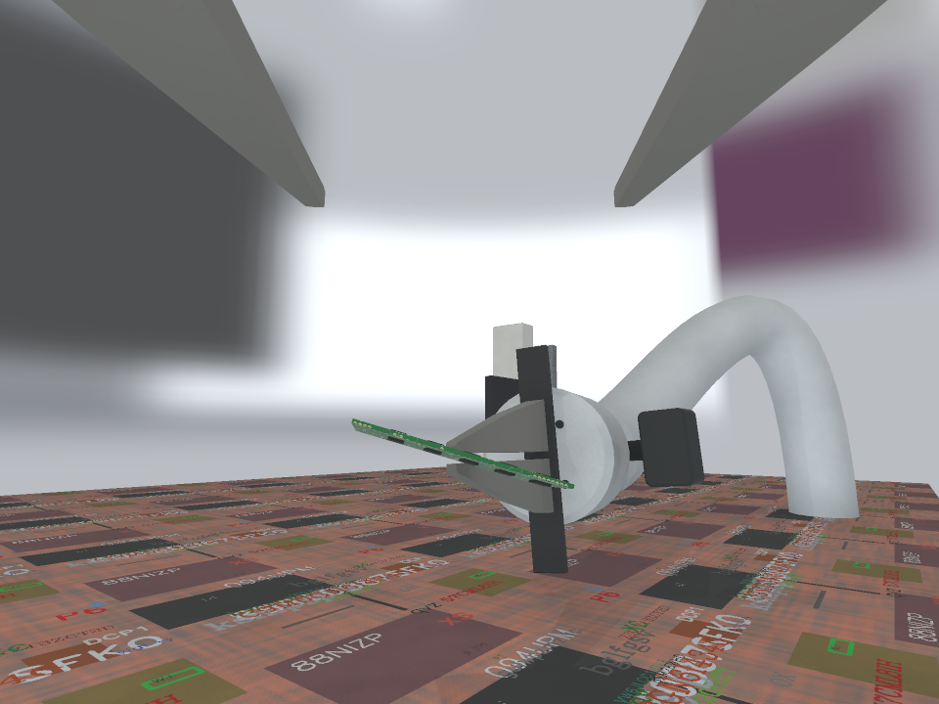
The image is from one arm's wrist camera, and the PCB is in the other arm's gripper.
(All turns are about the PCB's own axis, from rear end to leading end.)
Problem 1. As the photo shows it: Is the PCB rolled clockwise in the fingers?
Yes
